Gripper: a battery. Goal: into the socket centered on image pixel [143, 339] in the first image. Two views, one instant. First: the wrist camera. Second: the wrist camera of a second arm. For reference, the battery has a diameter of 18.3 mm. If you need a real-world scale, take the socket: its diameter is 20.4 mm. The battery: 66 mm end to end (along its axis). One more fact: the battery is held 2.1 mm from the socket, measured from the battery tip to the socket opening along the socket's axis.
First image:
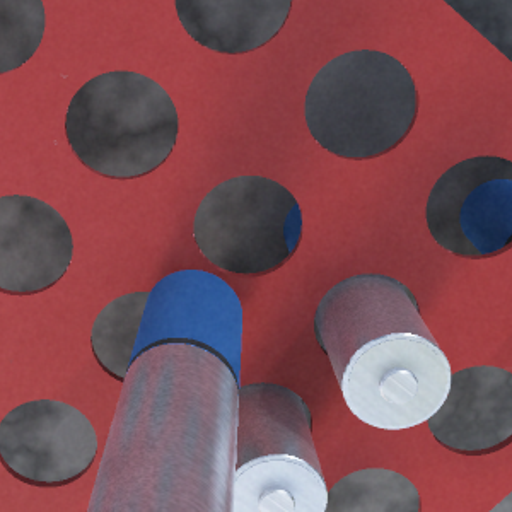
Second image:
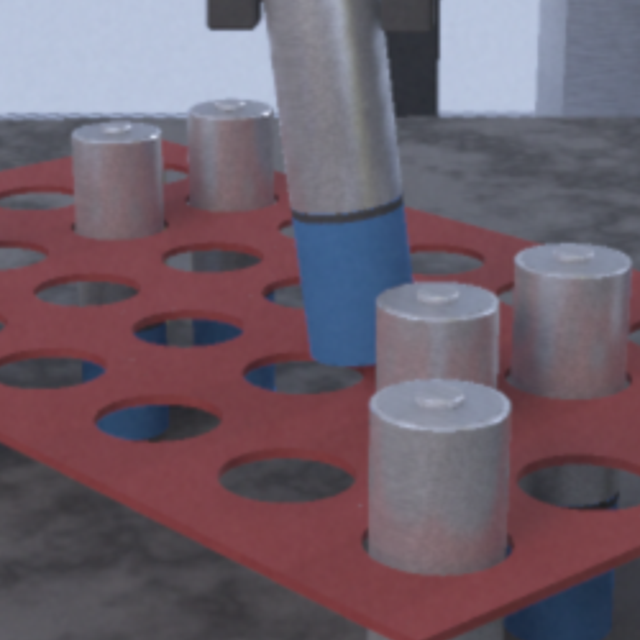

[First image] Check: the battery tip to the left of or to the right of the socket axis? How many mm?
9.7 mm right
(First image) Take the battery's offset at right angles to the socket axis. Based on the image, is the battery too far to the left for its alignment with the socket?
No
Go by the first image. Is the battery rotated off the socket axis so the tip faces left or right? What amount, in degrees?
7 degrees right
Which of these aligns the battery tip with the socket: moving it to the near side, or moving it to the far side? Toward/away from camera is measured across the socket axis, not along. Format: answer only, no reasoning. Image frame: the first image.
far side
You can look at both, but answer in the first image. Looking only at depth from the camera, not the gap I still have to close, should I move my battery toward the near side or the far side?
Toward the far side.
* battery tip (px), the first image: (193, 313)
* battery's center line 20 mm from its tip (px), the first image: (183, 373)
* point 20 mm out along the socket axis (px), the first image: (142, 402)
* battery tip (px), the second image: (365, 349)
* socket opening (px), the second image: (303, 372)
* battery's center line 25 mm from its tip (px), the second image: (347, 204)
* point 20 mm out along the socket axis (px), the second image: (303, 256)
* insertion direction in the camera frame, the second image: [0.03, 0.94, 0.35]
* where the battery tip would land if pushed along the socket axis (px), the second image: (365, 361)
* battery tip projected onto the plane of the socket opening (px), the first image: (193, 307)
